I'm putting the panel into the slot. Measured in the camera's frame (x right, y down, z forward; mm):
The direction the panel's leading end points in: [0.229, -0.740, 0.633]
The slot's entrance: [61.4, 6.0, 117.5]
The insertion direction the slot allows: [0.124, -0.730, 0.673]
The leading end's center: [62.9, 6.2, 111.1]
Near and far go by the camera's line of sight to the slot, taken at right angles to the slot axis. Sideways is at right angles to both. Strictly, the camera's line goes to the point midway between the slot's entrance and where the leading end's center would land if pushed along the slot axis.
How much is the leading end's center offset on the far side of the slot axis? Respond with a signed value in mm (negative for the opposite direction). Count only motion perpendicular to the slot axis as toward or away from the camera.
-2.9
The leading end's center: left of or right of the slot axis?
right
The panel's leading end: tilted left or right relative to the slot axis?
right
